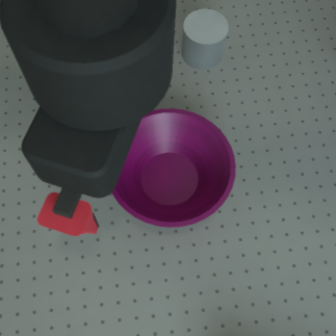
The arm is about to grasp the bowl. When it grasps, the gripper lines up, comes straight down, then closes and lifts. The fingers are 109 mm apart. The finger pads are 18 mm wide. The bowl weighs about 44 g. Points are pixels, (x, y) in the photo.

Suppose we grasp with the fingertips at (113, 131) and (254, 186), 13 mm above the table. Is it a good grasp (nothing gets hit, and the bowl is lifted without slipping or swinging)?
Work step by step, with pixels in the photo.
Way in: clear.
The fingers overlap it by 15 mm from their tips.
Width at the pads: 86 mm
Once gripped, the pads press on it head-on.
Weight: about 44 g
Center of mass: (169, 173), 15 mm horizontally from the middle of where it's gripped
The pads can hold that.
Answer: Yes
